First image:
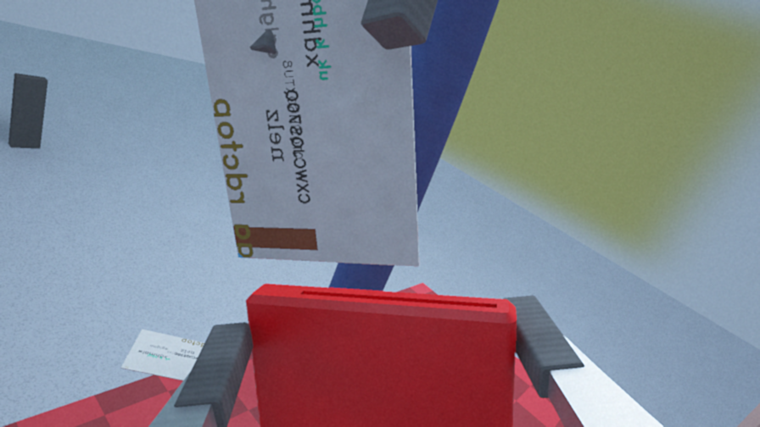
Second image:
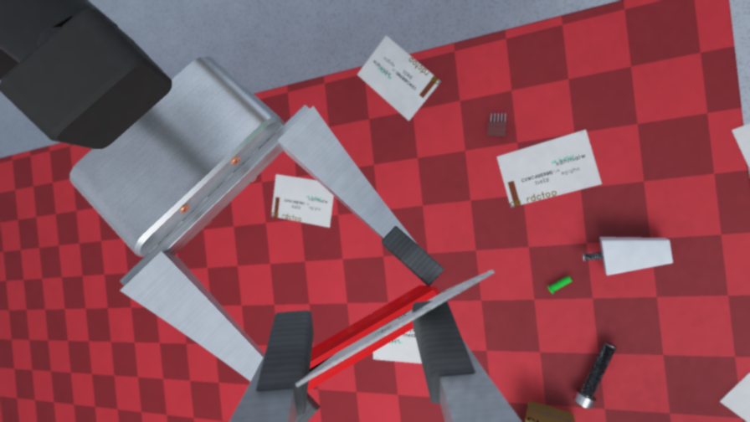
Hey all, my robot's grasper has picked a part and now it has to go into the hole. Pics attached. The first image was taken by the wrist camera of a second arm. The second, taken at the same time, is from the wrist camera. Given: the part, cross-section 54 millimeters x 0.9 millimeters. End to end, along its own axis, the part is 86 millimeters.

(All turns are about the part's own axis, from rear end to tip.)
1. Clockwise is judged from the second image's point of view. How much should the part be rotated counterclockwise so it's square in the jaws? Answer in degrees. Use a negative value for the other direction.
-24.9

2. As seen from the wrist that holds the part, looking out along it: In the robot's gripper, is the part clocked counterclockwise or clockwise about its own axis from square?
counterclockwise
